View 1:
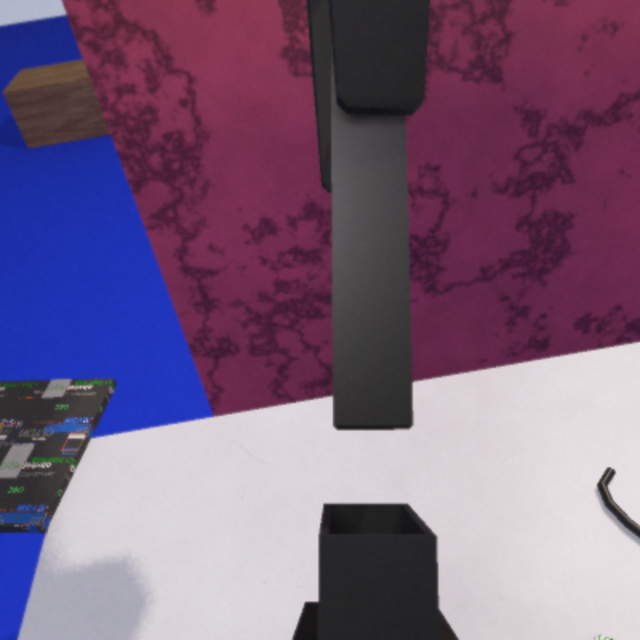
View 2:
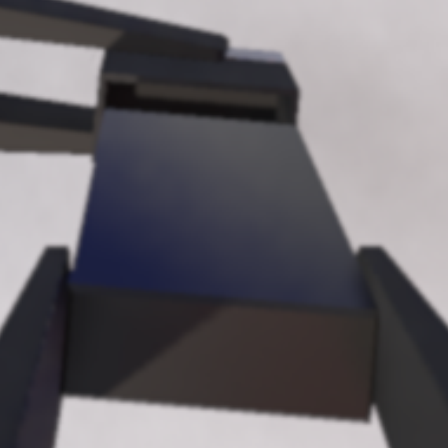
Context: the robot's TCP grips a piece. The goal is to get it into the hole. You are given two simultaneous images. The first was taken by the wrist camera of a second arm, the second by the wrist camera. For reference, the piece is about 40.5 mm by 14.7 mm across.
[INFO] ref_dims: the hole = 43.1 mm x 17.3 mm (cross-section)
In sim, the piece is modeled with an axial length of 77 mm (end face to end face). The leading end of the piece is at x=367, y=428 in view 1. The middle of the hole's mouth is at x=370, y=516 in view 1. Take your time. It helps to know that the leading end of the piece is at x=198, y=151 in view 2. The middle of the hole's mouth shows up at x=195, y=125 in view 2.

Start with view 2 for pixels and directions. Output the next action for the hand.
It's lined up and straight, so push it straight in.

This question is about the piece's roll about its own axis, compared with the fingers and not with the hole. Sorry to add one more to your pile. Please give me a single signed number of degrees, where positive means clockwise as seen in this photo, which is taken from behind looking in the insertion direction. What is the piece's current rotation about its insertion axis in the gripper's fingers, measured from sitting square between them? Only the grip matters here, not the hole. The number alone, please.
5

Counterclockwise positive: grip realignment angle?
+5°

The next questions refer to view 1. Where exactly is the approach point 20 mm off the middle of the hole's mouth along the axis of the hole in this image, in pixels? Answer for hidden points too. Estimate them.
x=369, y=420

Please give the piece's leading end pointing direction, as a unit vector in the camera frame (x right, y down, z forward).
[0.01, 0.99, -0.16]

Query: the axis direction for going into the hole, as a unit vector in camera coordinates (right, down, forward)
[0.00, 0.99, -0.16]

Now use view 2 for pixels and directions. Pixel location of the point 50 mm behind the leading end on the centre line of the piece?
x=209, y=261

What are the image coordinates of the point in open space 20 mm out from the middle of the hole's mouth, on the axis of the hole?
x=199, y=157

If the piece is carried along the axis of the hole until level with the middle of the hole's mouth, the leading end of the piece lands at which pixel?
x=194, y=123

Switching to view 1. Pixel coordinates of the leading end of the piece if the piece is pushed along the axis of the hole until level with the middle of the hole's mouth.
x=368, y=517
